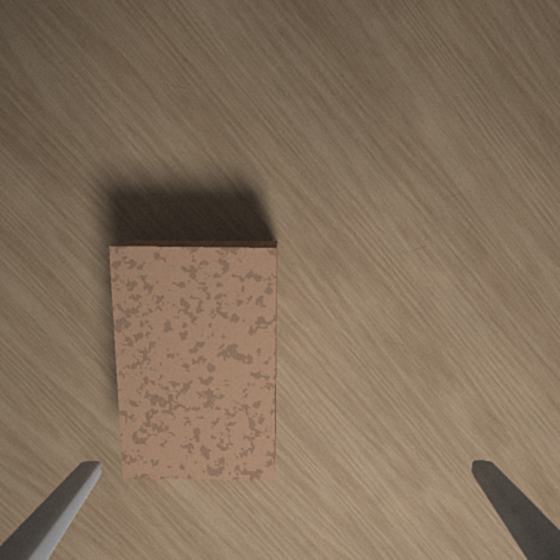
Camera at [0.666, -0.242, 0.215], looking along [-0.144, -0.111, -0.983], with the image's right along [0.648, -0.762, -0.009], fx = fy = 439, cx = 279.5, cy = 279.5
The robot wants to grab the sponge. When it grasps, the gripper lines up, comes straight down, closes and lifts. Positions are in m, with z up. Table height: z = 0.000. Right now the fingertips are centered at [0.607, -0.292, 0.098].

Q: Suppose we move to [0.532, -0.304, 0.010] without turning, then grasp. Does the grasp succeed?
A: No

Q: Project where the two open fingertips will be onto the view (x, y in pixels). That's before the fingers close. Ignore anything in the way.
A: [104, 476] and [313, 476]

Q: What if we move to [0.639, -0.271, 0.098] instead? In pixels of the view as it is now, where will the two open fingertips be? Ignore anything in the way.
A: [105, 343] and [498, 342]

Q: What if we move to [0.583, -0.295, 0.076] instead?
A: [91, 481] and [400, 481]

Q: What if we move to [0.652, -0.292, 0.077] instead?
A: [208, 334] and [542, 333]

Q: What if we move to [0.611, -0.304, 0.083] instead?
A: [155, 451] and [486, 450]

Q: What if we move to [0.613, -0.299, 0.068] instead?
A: [160, 416] and [462, 416]

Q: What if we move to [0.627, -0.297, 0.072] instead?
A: [176, 391] and [489, 390]
